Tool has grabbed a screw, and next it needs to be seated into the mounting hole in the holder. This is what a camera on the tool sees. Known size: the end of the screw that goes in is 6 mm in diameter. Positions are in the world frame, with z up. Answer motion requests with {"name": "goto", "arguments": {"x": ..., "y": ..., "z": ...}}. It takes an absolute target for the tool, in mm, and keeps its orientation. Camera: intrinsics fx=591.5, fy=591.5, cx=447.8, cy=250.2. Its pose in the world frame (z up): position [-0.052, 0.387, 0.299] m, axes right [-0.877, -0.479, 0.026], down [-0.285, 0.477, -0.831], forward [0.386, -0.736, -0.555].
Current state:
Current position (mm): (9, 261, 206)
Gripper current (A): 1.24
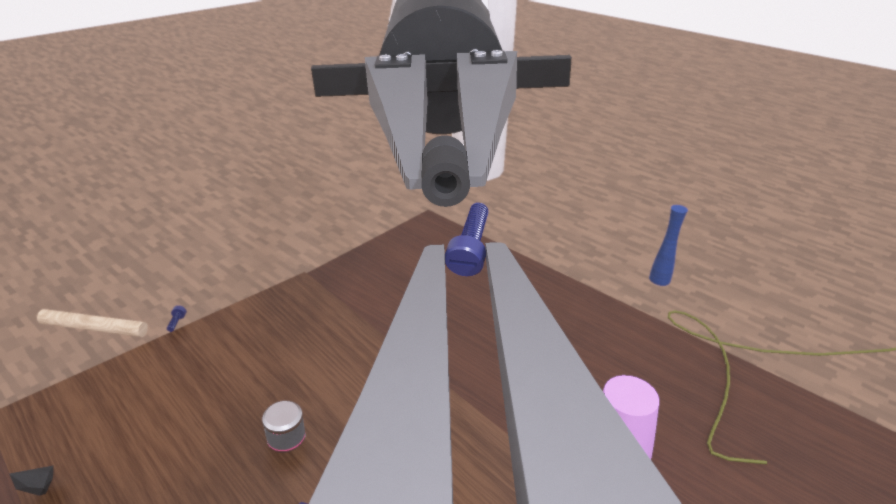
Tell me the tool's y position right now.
261 mm
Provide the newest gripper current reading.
1.24 A
